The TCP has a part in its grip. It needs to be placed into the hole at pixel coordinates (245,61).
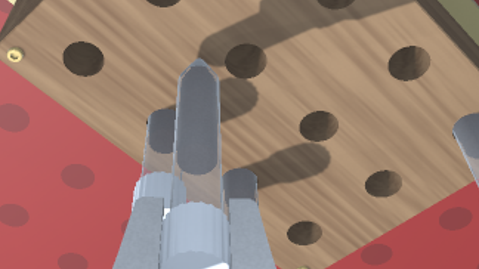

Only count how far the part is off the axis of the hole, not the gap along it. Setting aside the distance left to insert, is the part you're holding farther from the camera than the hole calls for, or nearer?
Nearer
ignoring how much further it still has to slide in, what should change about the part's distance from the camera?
make it farther
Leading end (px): [199, 62]
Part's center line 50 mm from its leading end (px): [196, 178]
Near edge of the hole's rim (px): [245, 43]
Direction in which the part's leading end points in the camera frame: [0.02, -0.55, 0.84]
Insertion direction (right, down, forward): [0.02, -0.55, 0.84]
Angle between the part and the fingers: 0°
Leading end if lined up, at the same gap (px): [246, 64]
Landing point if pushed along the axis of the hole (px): [199, 59]
